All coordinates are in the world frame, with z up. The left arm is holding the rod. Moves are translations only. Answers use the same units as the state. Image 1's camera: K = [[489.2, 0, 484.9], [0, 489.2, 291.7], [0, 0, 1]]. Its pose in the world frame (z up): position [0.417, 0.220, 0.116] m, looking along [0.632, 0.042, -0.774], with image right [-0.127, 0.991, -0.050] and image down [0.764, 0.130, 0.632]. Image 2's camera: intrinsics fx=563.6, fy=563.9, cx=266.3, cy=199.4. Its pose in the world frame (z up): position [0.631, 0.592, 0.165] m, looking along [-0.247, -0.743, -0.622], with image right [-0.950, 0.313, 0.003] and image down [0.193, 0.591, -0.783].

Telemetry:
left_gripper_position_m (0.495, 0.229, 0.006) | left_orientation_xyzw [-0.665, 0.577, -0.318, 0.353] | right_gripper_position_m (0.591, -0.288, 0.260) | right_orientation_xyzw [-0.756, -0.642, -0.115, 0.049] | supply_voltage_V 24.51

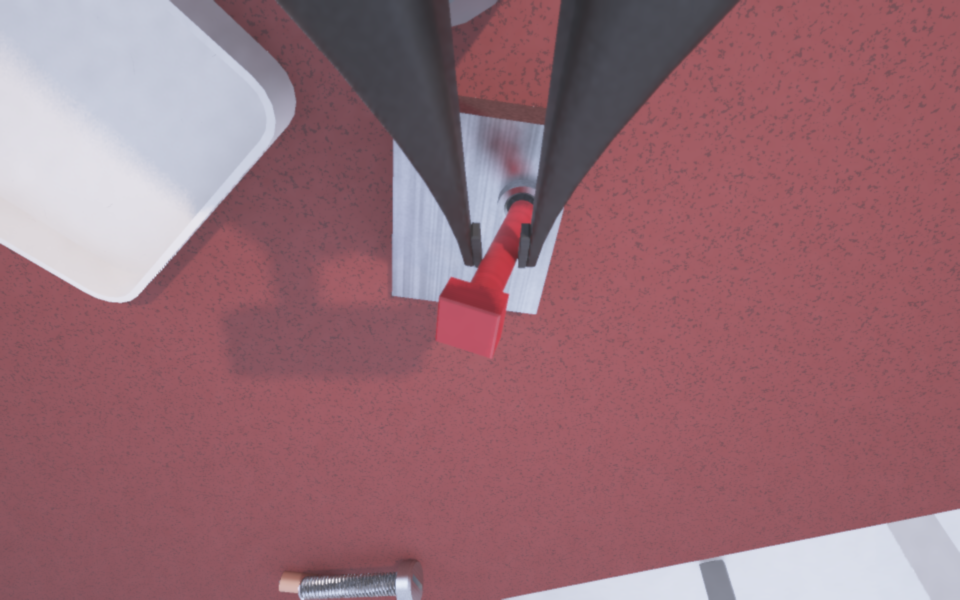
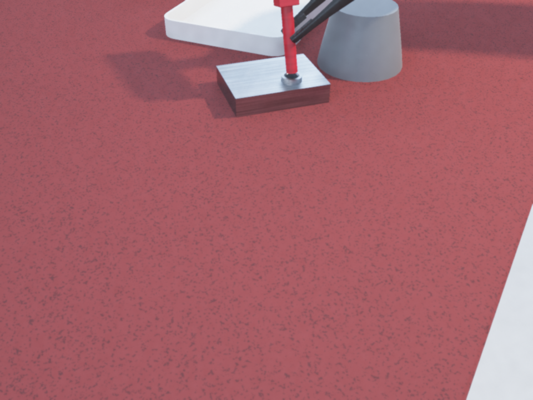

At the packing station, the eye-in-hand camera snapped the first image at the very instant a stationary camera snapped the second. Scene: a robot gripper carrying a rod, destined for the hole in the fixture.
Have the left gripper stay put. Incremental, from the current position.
(0.000, 0.000, 0.000)
